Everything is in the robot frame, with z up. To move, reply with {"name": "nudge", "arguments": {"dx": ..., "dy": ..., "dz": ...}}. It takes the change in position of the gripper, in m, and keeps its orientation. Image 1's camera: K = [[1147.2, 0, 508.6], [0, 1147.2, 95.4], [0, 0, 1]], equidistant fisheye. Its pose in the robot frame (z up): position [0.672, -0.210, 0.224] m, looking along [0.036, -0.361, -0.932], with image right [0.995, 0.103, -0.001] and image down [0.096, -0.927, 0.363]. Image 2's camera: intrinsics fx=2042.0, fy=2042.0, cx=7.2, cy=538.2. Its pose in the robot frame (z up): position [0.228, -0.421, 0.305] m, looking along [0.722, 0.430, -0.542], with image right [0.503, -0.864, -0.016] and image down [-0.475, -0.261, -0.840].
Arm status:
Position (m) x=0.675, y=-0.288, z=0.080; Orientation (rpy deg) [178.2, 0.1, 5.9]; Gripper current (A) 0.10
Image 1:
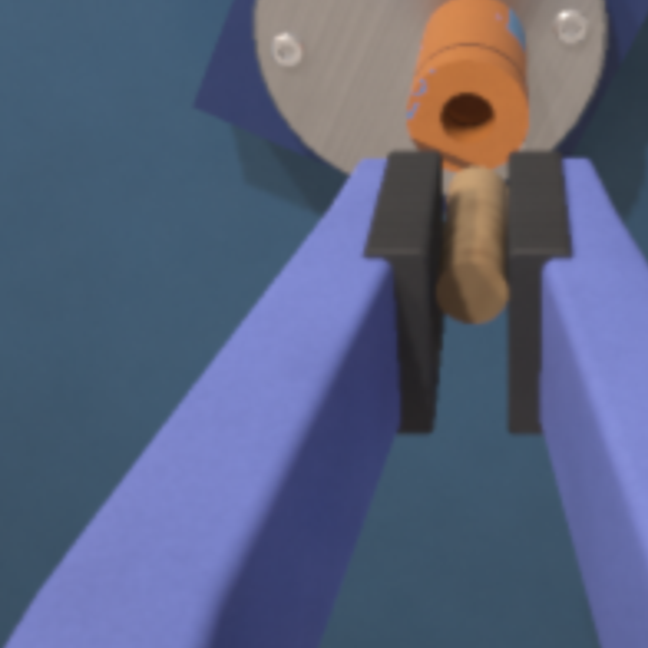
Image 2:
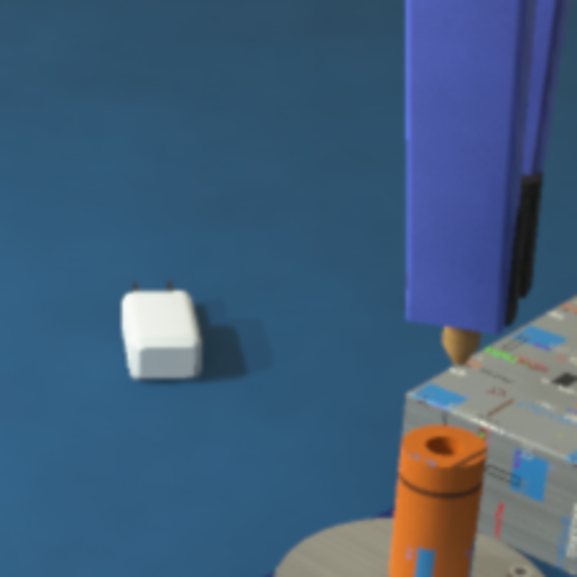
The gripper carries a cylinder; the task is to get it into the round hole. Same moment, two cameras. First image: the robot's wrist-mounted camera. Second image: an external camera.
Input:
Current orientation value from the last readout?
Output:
[178.2, 0.1, 5.9]
